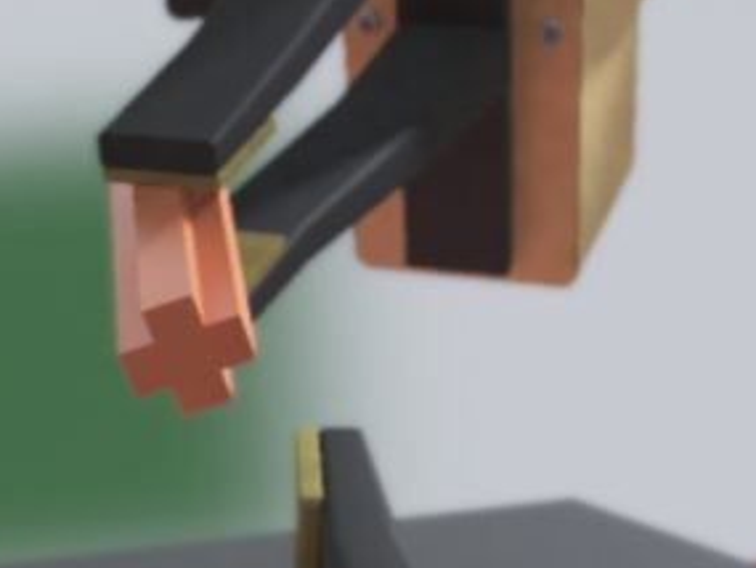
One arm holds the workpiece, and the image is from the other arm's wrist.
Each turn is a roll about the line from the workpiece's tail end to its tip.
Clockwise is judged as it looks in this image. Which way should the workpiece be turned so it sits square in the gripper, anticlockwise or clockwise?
clockwise
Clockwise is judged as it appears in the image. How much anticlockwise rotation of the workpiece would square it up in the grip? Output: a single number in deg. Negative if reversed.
-14
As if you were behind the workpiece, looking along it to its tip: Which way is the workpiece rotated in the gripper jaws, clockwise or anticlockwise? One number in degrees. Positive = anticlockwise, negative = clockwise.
-14
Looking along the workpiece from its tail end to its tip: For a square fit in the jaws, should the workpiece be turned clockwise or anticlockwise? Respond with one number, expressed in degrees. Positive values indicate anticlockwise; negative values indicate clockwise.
+14
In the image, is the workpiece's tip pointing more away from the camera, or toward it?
toward
